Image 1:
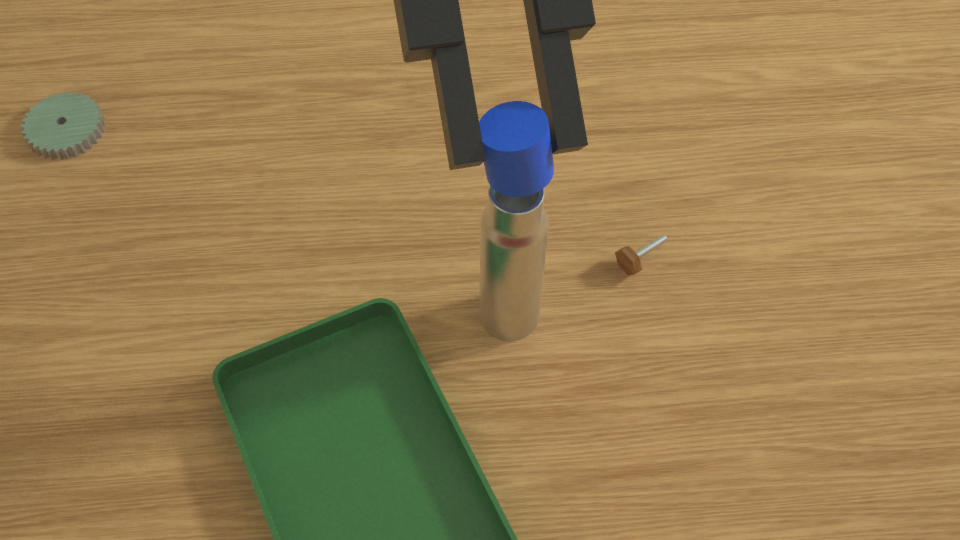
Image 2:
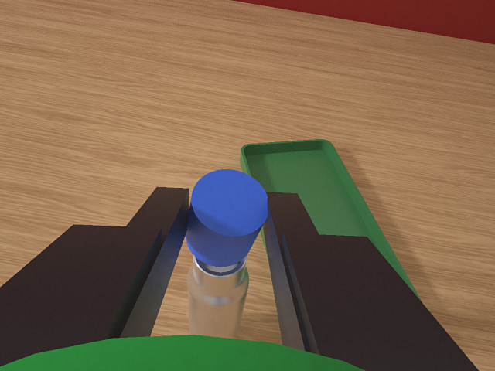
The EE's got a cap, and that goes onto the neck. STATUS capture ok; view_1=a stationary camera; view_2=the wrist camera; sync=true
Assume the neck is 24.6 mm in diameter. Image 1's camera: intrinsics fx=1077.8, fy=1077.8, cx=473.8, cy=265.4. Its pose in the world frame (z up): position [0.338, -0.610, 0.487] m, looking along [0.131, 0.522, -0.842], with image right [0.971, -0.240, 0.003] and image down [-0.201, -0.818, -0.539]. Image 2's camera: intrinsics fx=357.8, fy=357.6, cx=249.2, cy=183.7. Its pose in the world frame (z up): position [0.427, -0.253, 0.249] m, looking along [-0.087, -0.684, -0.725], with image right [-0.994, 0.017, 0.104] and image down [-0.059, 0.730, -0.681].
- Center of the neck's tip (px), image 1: (516, 191)
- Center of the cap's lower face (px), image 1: (520, 172)
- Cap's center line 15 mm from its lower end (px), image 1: (516, 147)
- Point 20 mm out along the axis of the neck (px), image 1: (518, 162)
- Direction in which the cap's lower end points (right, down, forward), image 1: [0.14, 0.61, 0.78]
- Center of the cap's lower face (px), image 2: (219, 235)
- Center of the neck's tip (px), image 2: (220, 252)
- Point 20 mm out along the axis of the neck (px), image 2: (222, 226)
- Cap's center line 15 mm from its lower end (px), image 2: (225, 217)
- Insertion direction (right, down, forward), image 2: [-0.10, 0.68, 0.72]
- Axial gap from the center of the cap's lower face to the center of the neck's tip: 13.5 mm
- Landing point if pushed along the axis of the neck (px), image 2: (218, 252)
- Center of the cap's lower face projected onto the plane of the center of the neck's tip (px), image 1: (519, 190)
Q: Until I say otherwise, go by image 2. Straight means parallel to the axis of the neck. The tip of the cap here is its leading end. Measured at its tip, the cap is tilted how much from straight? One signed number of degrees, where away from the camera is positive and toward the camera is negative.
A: +7°
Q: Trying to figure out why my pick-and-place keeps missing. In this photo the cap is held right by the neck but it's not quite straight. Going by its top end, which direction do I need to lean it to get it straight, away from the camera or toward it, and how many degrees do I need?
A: Away from the camera, 7°
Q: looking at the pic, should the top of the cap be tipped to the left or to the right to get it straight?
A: left
